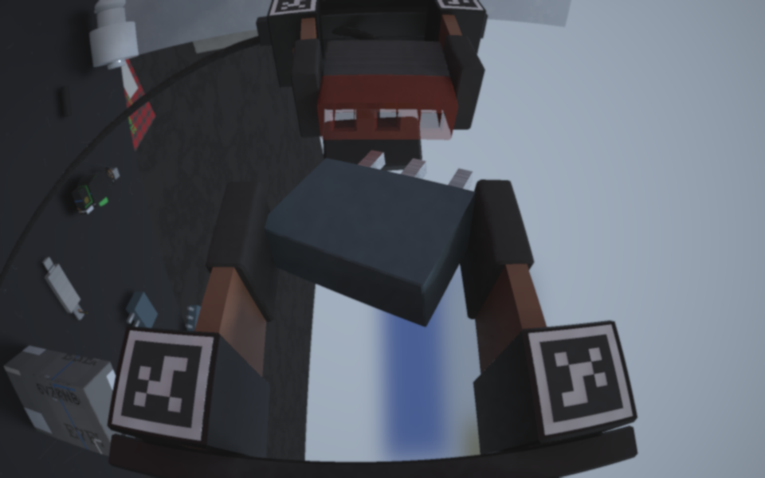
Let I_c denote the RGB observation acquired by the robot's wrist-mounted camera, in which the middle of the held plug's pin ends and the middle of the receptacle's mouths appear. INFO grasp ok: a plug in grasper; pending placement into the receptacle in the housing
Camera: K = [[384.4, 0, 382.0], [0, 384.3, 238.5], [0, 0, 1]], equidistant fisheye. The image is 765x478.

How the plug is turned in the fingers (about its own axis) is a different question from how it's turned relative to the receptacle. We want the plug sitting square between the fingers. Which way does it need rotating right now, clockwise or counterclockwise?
It needs rotating clockwise, by 9.3°.
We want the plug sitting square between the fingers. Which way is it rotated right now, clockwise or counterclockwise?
Right now it's rotated counterclockwise, by 9.3°.
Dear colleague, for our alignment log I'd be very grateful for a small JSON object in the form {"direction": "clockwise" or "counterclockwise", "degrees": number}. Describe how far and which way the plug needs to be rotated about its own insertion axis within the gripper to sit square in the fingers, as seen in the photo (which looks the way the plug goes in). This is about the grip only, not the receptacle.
{"direction": "clockwise", "degrees": 9.3}
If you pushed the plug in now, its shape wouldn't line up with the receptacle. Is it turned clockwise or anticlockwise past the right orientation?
It's turned anticlockwise past it.
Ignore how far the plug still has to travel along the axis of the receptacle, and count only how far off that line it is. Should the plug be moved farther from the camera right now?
No
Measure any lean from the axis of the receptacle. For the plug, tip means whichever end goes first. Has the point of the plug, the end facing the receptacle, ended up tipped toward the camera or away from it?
Away from it
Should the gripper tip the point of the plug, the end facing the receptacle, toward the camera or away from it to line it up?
Toward the camera
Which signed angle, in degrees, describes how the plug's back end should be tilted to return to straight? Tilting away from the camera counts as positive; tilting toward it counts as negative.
+12.8°
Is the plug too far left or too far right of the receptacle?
right
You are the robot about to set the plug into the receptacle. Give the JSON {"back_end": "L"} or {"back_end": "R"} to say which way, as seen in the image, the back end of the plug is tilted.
{"back_end": "L"}
